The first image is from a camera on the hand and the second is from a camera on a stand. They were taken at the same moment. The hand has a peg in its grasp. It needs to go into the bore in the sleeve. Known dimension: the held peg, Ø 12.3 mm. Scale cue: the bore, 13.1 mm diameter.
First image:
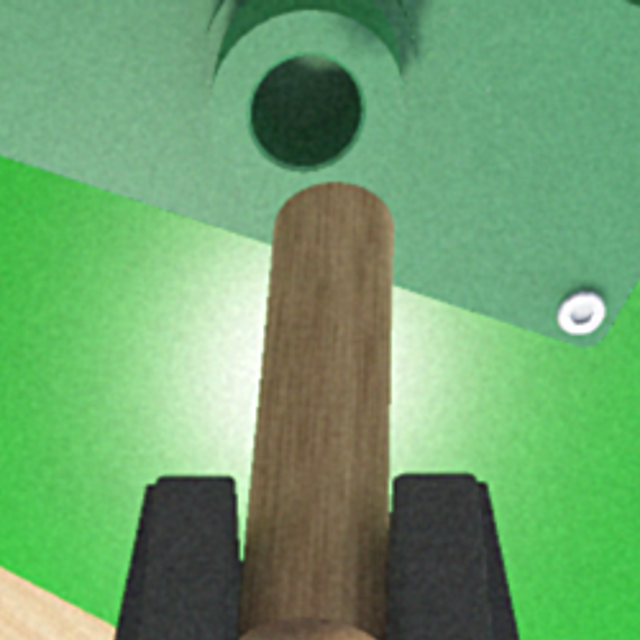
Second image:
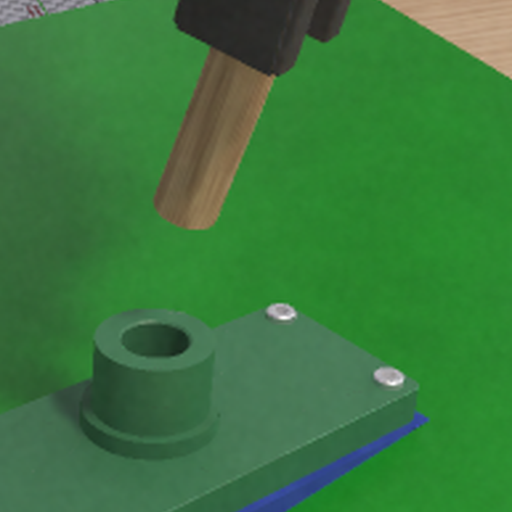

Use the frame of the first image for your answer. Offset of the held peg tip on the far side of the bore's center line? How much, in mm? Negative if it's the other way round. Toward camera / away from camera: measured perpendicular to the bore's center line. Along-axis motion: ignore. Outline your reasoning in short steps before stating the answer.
The first image: tip at (333,231), bore at (305,113)
The second image: tip at (185,208), bore at (155,338)
Let g be the gap along the axis, d the offset away from the first image's camera, and s the offset to the right in the first image
s ≈ 3.0 mm
In the first image it looks 11.4 mm out along the axis: 0.32 g + 0.95 d - 0.03 s = 11.4
In the second image it looks 24.6 mm out along the axis: 0.85 g - 0.23 d + 0.47 s = 24.6
Solving: g = 28.0 mm, d = 2.7 mm
Answer: 2.7

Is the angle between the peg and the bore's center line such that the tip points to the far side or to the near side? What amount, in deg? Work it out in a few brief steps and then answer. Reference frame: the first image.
If it were straight, the peg would be seen about 23° from end-on
It's seen about 40° from end-on
Its tail end leans 40 - 23 = 17° to the far side, so its tip points to the near side
Answer: near side, 17°

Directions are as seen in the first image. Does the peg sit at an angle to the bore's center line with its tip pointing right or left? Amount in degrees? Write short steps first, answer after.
Tip at (333,231)
50 mm back along its center line: (310,636)
If it were straight, that would be at (338,509)
The difference has a component of 27.8 px left
At about 12.98 px/mm, that's 27.8 / 12.98 = 2.1 mm
Its tail end leans asin(2.1 / 50) = 2° that way, so its tip points right
Answer: right, 2°
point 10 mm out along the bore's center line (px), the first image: (305,144)
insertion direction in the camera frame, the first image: [0.11, -0.63, 0.77]
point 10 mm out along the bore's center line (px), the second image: (158,293)
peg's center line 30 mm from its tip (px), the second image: (235,80)
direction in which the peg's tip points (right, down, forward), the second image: [-0.39, 0.75, 0.53]
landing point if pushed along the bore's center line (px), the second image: (175,335)
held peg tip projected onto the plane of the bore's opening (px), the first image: (331,135)

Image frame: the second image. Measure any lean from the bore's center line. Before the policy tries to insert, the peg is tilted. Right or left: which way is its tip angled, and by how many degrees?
Left, 13 degrees

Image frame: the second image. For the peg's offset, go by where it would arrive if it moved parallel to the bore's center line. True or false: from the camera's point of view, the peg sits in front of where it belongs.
False

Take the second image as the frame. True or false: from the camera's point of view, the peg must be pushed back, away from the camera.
False
